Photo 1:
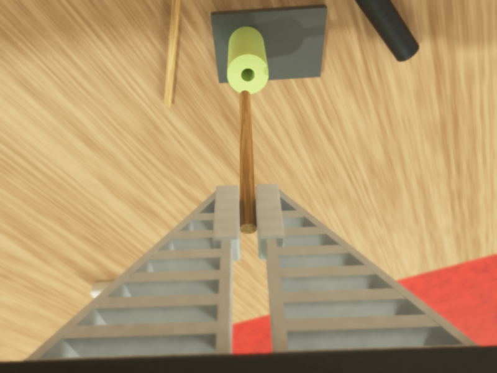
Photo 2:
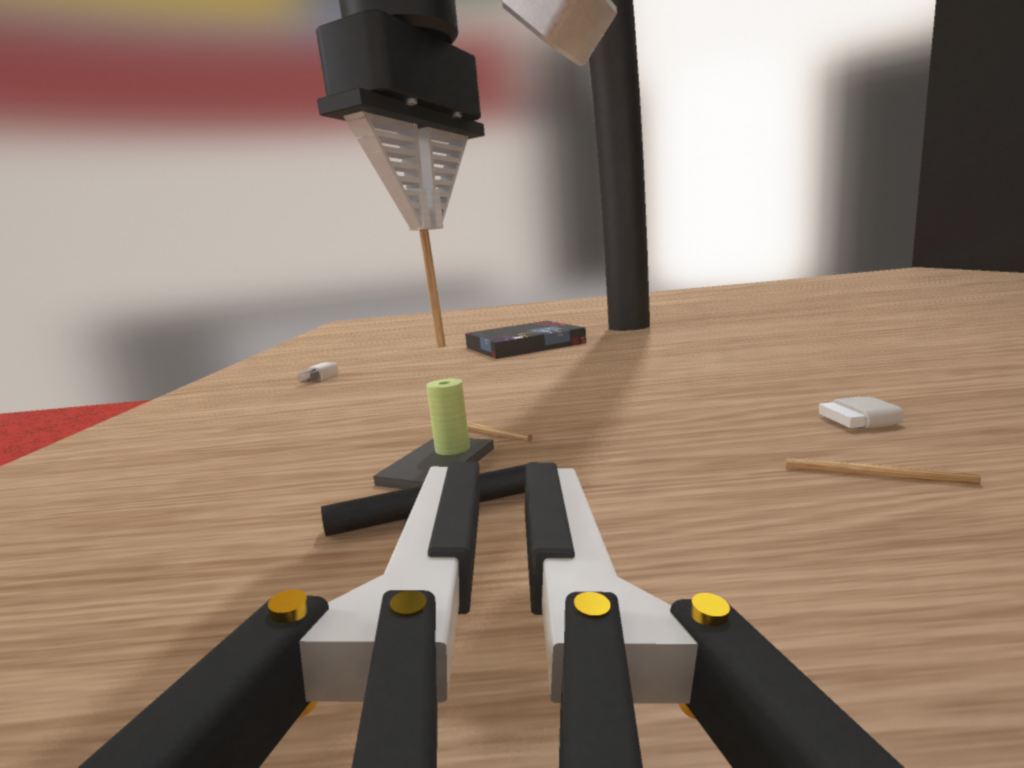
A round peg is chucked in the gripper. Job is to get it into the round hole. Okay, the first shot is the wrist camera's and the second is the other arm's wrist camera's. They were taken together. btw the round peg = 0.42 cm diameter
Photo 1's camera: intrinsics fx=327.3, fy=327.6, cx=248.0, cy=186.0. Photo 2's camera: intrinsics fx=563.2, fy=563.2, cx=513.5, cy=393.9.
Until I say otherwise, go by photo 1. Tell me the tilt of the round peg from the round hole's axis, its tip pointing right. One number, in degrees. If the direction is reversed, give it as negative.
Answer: 0
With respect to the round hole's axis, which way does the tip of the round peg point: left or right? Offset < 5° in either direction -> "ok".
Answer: ok
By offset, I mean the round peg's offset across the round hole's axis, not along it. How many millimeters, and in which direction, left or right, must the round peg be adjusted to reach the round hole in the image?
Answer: 2 mm, right
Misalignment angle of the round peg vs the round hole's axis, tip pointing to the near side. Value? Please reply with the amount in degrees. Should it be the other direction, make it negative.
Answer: 2
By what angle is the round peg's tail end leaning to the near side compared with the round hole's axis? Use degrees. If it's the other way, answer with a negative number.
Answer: -2
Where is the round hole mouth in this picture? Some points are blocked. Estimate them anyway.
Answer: (247, 75)
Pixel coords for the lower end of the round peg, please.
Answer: (244, 95)
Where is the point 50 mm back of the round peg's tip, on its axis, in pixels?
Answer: (247, 188)
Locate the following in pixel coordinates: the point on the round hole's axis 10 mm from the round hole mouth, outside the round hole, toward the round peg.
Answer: (248, 86)
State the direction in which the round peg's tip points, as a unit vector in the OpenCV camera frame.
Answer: [-0.02, -0.71, 0.70]
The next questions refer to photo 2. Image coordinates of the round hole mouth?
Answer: (444, 383)
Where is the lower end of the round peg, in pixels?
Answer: (441, 347)
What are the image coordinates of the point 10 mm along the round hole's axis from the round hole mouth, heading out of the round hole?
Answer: (441, 362)
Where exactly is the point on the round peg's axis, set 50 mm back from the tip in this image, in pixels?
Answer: (425, 239)
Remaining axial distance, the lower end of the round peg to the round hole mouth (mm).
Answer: 17 mm
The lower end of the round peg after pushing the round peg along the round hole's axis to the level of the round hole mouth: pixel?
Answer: (445, 382)
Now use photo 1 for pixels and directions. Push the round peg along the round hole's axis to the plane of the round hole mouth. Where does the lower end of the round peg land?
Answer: (244, 75)
